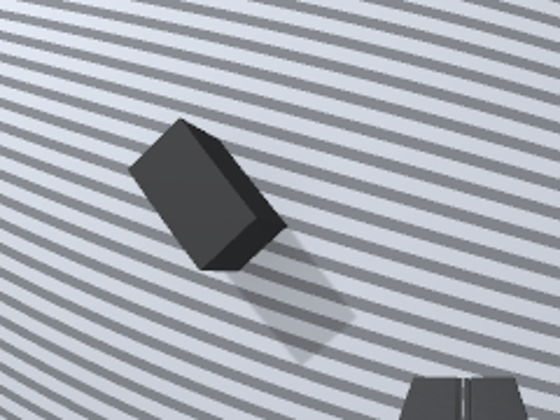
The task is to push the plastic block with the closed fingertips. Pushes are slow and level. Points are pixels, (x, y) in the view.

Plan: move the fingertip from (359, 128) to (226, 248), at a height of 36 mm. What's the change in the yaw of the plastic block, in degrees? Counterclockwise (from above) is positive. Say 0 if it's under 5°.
-49
